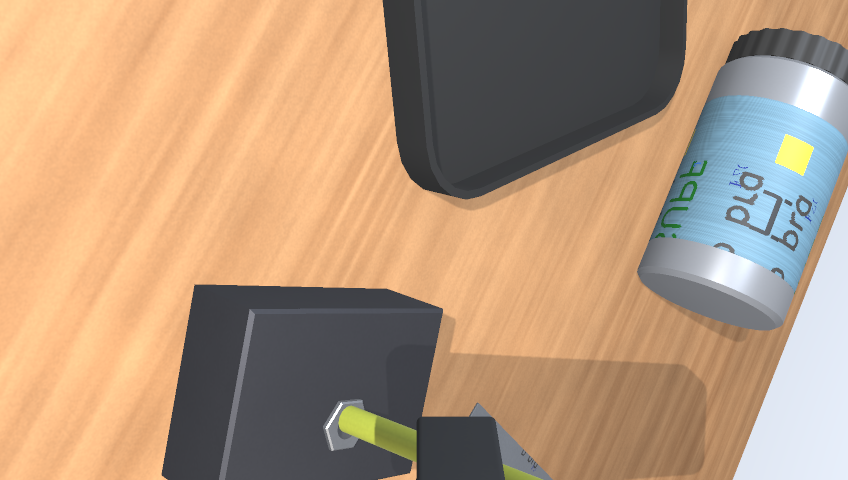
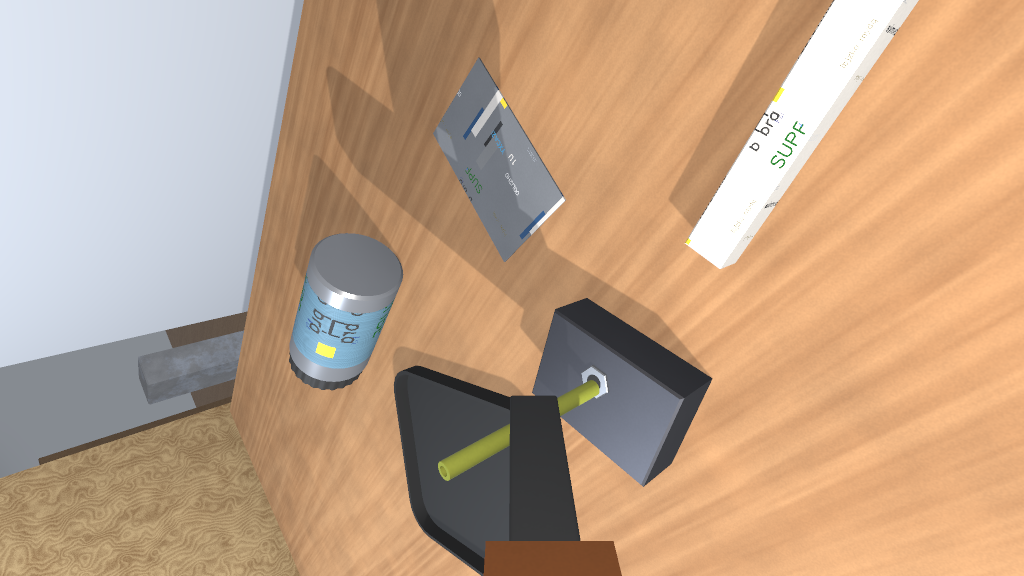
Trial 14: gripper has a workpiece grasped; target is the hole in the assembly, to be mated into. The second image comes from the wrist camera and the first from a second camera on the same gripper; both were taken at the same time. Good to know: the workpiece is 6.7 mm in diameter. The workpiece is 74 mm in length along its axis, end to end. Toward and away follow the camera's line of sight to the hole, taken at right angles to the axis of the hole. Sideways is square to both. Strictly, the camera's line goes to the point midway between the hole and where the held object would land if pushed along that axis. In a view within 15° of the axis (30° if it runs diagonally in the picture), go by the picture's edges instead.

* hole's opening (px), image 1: (348, 425)
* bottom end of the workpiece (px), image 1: (348, 418)
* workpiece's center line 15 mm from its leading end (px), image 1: (392, 436)
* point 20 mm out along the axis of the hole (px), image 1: (405, 455)
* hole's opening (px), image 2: (593, 382)
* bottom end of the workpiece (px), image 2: (593, 387)
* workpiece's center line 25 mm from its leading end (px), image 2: (550, 411)
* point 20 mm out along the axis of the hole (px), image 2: (561, 399)
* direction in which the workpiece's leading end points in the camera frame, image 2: [0.75, -0.25, 0.62]
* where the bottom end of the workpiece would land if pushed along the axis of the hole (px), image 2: (593, 387)
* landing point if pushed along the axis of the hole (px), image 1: (347, 418)

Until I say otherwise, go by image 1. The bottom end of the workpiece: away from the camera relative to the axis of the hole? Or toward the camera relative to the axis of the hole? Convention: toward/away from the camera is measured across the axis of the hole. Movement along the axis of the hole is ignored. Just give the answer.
toward

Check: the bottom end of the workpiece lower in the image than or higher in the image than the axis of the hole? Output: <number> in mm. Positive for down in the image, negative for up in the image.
-2

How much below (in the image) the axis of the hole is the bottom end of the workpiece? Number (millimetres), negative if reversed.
-2

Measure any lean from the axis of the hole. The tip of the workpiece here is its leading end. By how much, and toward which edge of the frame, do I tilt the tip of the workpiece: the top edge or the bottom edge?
4° toward the top edge

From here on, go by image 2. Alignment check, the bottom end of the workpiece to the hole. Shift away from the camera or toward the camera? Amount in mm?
toward, 1 mm

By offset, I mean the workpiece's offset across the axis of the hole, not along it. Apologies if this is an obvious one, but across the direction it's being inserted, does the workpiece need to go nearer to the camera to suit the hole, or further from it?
nearer
